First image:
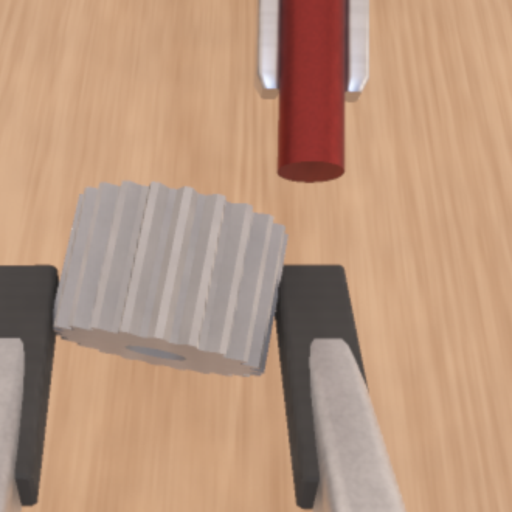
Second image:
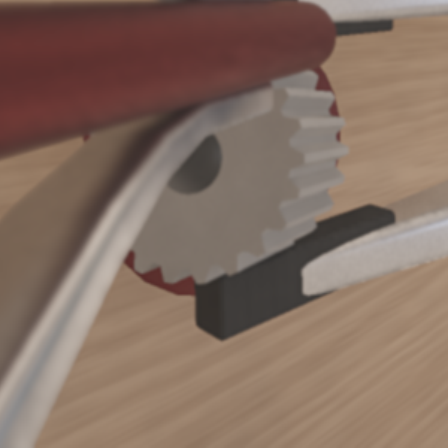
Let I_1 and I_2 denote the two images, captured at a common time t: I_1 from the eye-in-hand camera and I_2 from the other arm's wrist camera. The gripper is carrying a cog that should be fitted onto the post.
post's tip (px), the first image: (310, 172)
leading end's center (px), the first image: (182, 219)
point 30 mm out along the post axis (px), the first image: (307, 384)
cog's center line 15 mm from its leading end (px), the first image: (164, 308)
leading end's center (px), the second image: (189, 158)
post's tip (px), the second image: (302, 35)
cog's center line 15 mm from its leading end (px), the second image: (234, 152)
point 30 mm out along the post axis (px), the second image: (360, 27)
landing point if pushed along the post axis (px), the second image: (180, 162)
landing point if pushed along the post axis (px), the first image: (183, 203)

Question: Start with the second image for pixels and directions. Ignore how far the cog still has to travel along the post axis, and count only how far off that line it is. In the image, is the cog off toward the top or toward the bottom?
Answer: Bottom

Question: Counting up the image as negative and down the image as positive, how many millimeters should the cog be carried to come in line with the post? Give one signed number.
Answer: -11 mm

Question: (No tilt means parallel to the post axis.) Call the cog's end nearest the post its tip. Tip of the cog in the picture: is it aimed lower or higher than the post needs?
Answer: higher

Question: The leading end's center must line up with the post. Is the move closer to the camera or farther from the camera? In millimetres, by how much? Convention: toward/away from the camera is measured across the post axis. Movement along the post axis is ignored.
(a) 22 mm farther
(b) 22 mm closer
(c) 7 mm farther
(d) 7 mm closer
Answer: b

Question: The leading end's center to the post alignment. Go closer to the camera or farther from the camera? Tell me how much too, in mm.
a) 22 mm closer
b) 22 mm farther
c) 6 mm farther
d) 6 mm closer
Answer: a
